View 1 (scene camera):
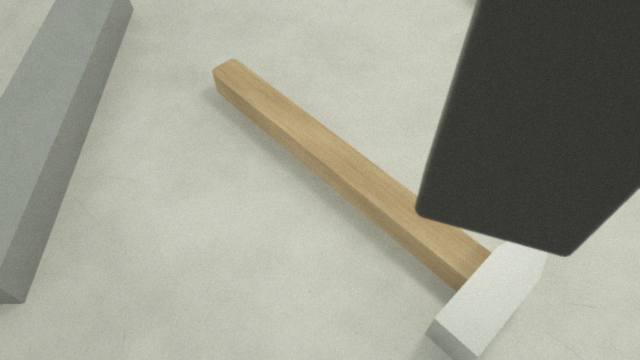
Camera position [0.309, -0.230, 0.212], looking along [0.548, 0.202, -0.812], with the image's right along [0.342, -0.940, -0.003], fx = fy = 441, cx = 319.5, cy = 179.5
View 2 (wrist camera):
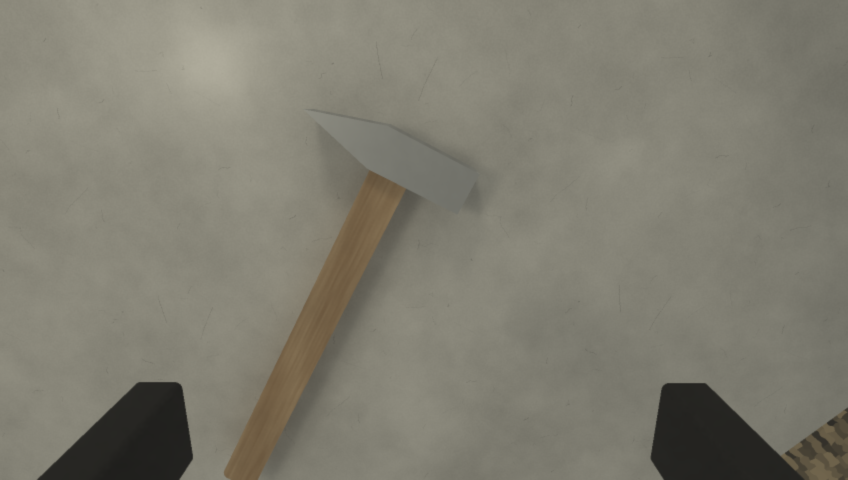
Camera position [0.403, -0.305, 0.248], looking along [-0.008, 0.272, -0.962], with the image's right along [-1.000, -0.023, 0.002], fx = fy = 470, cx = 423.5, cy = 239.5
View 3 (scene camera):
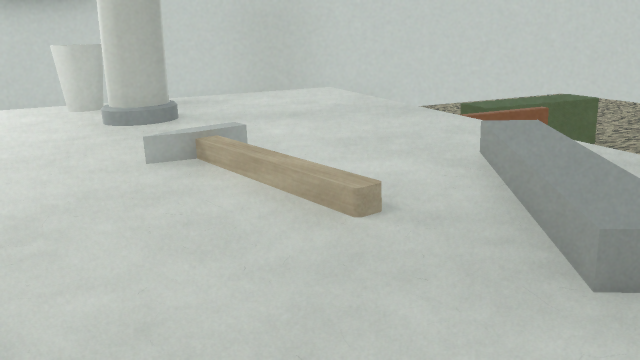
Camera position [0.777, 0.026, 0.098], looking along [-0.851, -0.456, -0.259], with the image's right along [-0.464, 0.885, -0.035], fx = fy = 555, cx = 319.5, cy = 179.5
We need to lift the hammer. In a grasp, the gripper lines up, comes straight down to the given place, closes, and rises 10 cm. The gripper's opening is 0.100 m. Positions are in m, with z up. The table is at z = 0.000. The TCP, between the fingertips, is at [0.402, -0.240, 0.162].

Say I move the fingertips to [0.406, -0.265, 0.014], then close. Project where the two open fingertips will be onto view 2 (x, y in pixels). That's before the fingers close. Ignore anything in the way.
[316, 189] and [514, 190]

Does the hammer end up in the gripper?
Yes.

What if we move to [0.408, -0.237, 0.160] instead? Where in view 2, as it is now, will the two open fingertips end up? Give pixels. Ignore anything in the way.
[165, 427] and [619, 427]

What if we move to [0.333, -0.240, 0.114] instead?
[483, 327] and [800, 327]

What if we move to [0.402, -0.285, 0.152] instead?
[187, 206] and [666, 208]

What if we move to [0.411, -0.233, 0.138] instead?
[198, 389] and [573, 389]

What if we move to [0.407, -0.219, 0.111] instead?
[254, 375] and [555, 376]
